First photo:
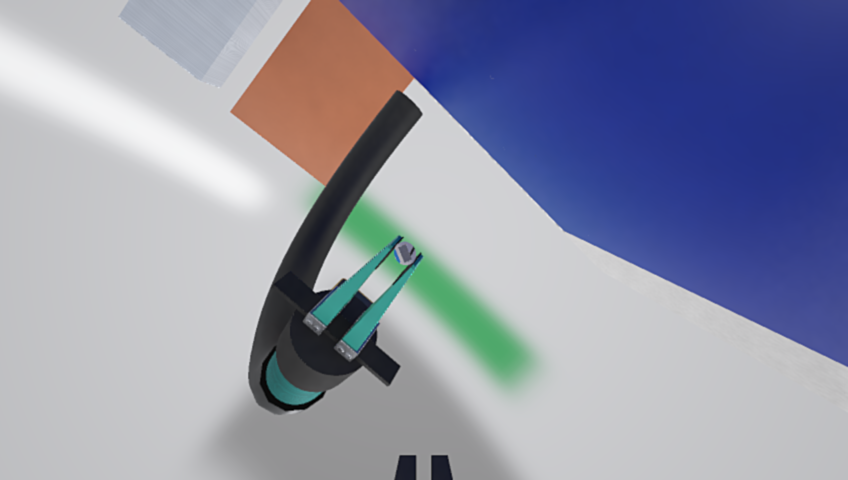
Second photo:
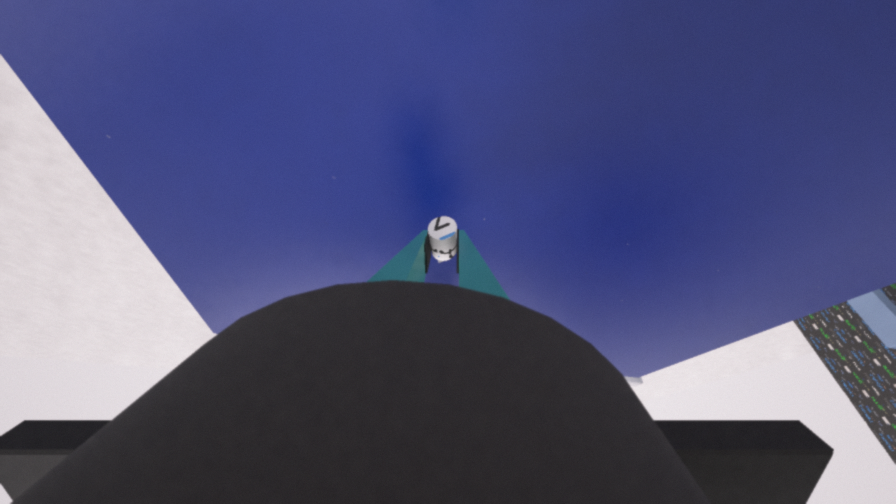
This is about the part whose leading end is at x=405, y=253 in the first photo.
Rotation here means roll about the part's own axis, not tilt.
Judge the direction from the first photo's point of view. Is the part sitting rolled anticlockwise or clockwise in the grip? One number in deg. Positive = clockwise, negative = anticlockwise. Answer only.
26
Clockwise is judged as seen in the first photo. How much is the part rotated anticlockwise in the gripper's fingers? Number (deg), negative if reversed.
-26
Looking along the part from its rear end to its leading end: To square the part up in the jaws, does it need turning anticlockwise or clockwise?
clockwise
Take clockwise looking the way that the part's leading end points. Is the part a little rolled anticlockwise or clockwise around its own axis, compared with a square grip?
anticlockwise
